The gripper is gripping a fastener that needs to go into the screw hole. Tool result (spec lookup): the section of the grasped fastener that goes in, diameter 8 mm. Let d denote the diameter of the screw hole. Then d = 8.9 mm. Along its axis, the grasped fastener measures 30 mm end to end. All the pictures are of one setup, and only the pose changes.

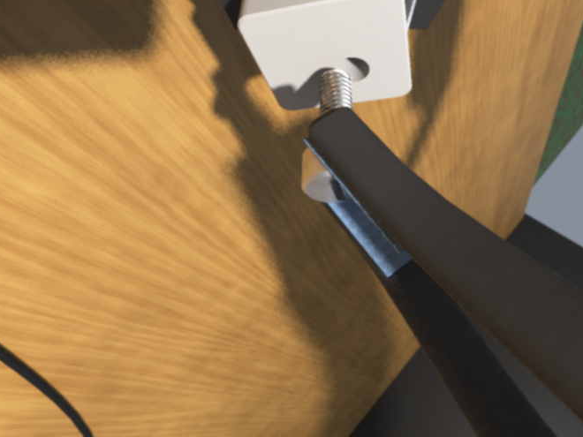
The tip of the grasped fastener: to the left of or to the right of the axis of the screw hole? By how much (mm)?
Left, 4 mm

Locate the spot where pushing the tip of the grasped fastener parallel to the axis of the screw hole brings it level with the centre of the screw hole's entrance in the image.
x=335, y=70

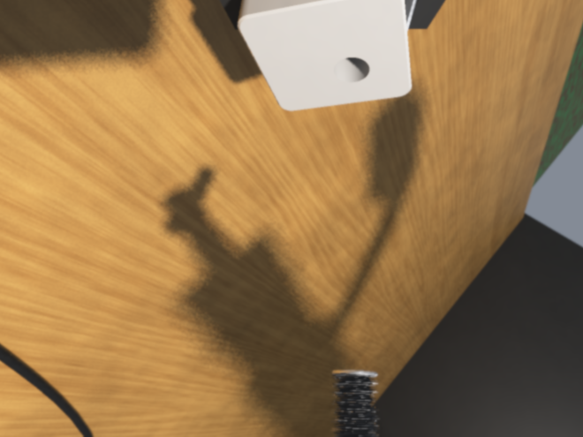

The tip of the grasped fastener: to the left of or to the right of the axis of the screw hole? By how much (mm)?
0 mm

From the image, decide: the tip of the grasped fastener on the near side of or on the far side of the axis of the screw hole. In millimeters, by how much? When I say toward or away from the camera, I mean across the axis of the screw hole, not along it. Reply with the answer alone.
0 mm

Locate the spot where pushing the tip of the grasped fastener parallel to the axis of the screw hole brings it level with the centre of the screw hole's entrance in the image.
x=351, y=70
